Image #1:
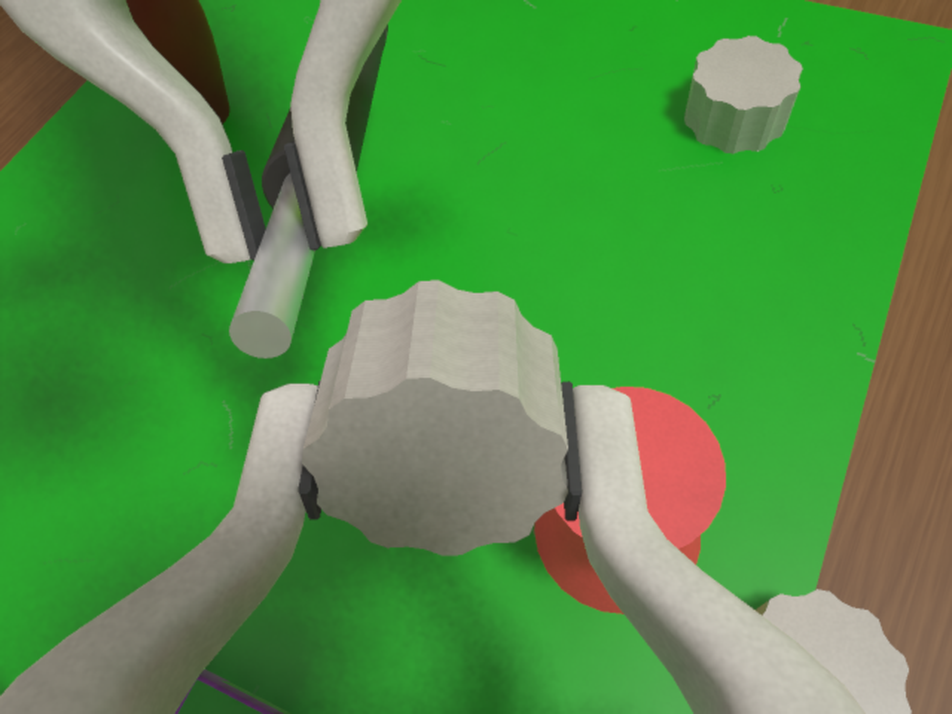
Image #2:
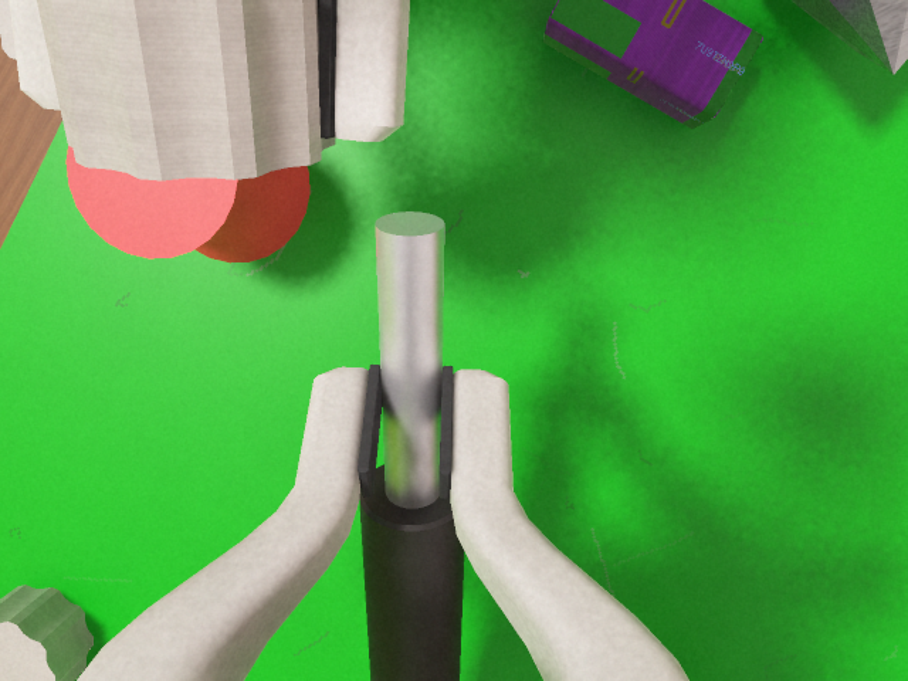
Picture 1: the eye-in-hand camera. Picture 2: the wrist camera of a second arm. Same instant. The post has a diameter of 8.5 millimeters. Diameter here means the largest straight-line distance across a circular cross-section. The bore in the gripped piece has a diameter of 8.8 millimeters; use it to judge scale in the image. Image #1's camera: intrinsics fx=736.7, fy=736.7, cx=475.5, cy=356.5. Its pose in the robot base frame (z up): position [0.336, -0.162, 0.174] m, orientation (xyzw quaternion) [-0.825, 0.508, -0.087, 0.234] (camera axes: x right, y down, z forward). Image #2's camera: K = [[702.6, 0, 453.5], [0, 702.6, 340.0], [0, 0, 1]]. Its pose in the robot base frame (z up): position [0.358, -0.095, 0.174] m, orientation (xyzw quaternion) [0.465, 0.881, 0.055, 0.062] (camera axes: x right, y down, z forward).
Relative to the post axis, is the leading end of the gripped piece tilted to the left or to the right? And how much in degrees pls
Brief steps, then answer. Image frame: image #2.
Leading end at (208, 142)
10 mm back along its center line: (197, 55)
If it were straight, that would be at (194, 55)
The difference has a component of 3.1 px to the right
At about 9.02 px/mm, that's 3.1 / 9.02 = 0.3 mm
Its rear end leans asin(0.3 / 10) = 2° that way, so its leading end points to the left
=> 2° left
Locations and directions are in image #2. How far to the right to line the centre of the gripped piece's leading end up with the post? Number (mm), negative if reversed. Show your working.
Leading end at (208, 142), post at (409, 223)
Gap along the axis ≈ 7.9 mm
Pushed straight on, it lands at (217, 203)
Its miss has a component of 190.1 px to the left
Scale that way ≈ 8.12 px/mm
Offset = 190.1 / 8.12 = 23.4 mm
=> 23.4
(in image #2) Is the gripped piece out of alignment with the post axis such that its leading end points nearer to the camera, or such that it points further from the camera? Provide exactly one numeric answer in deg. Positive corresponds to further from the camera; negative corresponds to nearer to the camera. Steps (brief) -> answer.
If it were straight, the gripped piece would be seen about 76° from end-on
It's seen about 75° from end-on
Its rear end leans 76 - 75 = 1° nearer to the camera, so its leading end points further from the camera
=> 1
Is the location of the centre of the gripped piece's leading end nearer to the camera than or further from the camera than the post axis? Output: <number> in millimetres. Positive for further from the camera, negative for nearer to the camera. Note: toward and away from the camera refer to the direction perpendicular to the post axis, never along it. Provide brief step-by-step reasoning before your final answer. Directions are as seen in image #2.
Image #2: leading end at (208, 142), post at (409, 223)
Image #1: leading end at (444, 376), post at (260, 335)
Let g be the gap along the axis, d the offset away from image #2's camera, and s the offset to the right in image #2
s ≈ -23.4 mm
In image #2 it looks 9.9 mm out along the axis: 0.94 g + 0.34 d + 0.05 s = 9.9
In image #1 it looks 24.1 mm across the axis (right is positive): 0.71 d - 0.7 s = 24.1
Solving: g = 7.8 mm, d = 10.9 mm
=> 10.9
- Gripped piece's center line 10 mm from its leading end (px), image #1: (440, 430)
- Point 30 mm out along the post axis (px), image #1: (205, 508)
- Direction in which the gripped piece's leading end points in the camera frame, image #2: [-0.06, 0.86, 0.50]
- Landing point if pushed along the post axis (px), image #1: (444, 339)
